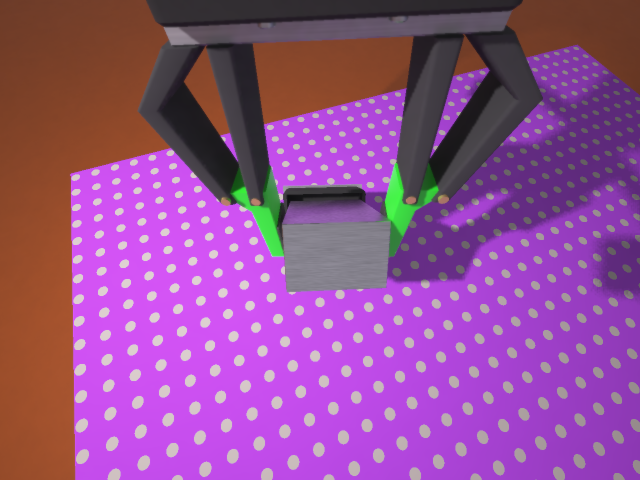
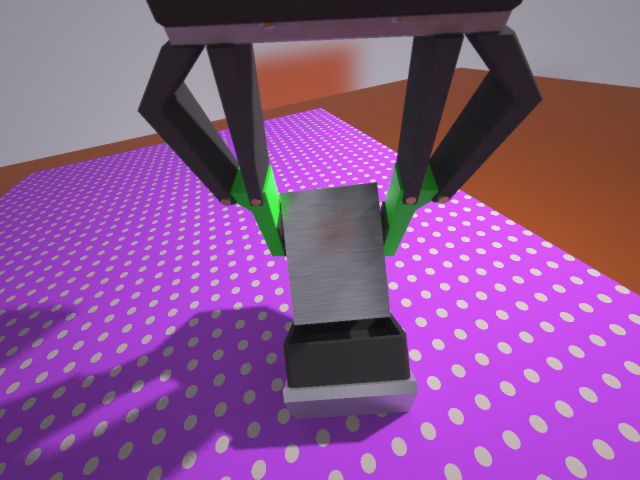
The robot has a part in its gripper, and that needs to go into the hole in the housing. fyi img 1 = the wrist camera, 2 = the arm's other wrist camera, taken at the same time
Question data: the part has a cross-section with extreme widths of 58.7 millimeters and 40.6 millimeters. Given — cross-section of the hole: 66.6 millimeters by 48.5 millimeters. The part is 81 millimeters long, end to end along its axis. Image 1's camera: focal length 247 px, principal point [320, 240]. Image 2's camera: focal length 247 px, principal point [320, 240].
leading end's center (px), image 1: [325, 223]
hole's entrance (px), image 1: [325, 220]
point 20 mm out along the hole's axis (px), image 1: [326, 226]
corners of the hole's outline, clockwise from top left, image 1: [286, 194], [362, 192], [360, 244], [289, 247]
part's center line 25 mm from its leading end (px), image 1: [328, 231]
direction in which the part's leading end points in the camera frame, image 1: [-0.05, -0.30, 0.95]
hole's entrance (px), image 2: [342, 324]
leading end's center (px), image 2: [340, 311]
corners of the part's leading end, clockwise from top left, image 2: [302, 306], [378, 299], [390, 317], [294, 325]
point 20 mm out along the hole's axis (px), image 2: [339, 295]
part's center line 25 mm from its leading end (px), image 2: [337, 274]
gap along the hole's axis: 9.0 mm
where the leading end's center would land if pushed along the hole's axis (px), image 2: [342, 323]
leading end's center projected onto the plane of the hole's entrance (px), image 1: [325, 221]

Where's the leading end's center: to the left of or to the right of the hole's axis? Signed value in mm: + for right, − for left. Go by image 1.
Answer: 0.0
